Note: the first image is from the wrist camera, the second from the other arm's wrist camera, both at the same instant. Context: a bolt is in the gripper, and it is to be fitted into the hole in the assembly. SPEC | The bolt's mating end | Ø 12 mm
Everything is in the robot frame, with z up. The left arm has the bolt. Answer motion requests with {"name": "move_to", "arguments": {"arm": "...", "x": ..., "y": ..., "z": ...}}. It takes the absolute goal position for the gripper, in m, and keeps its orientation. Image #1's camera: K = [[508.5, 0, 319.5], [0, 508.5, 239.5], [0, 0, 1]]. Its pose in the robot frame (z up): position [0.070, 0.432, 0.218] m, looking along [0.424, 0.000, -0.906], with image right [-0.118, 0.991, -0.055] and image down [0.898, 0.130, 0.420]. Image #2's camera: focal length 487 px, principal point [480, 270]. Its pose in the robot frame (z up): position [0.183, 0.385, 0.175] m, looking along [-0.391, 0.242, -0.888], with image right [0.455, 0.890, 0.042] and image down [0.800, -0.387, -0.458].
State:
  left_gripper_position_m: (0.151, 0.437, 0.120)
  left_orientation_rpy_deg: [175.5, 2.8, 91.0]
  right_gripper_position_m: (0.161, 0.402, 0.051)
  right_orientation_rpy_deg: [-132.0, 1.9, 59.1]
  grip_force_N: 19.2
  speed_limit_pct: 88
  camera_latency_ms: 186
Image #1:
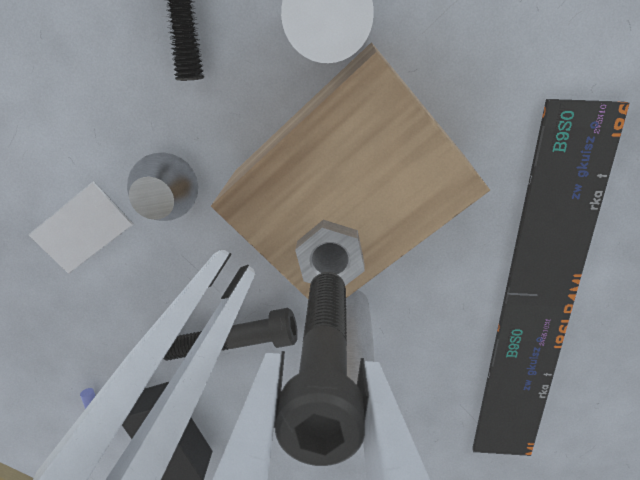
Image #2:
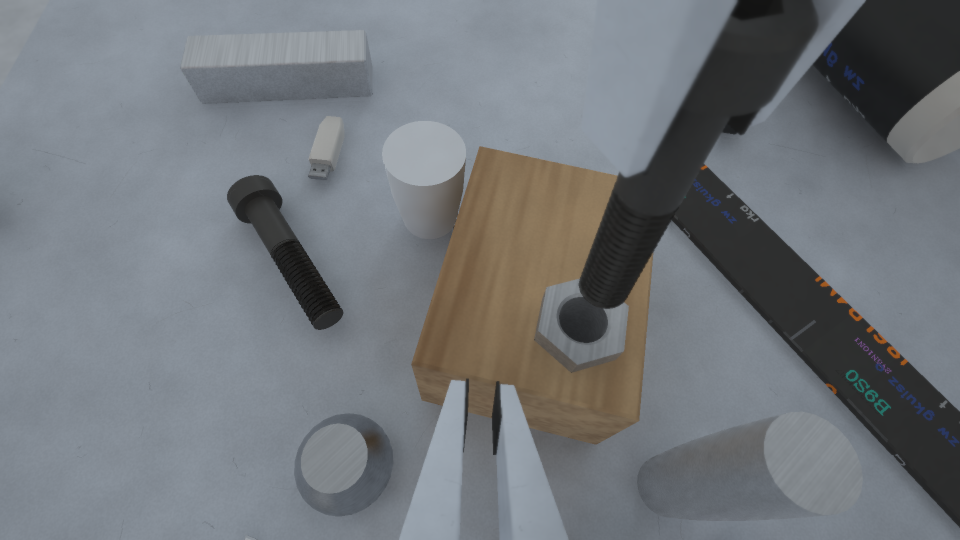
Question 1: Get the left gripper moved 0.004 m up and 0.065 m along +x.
{"name": "move_to", "arguments": {"arm": "left", "x": 0.216, "y": 0.437, "z": 0.124}}
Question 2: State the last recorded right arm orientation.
[-132.0, 1.9, 59.1]
